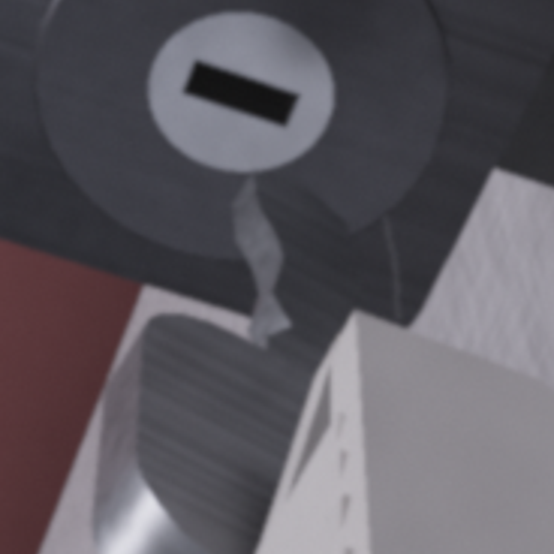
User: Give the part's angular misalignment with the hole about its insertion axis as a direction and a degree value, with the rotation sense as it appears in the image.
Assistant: clockwise 11 deg
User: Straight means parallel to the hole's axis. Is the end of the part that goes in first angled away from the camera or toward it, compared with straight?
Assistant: away
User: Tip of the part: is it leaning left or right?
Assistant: Left.
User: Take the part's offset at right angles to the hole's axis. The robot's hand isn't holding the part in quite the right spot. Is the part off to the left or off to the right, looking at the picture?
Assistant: It's off to the right.
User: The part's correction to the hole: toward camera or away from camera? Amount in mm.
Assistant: Toward camera, 1.1 mm.
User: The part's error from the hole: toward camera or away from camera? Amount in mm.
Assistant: Away from camera, 1.1 mm.
